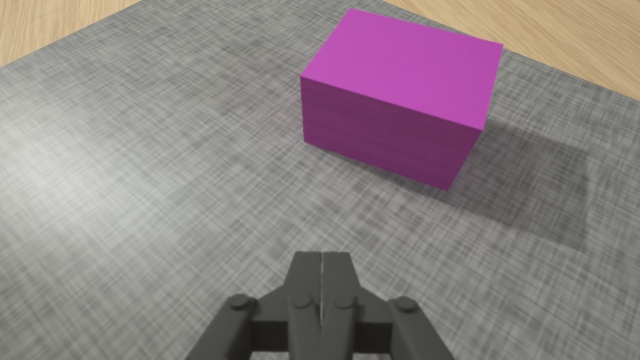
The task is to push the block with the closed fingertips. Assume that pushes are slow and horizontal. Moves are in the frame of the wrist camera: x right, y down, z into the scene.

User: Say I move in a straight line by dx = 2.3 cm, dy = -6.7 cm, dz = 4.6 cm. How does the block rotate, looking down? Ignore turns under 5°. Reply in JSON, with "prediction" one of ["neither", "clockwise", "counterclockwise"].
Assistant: {"prediction": "clockwise"}

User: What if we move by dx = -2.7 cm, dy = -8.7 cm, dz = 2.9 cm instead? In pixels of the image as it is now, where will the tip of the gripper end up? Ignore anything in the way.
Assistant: (257, 35)
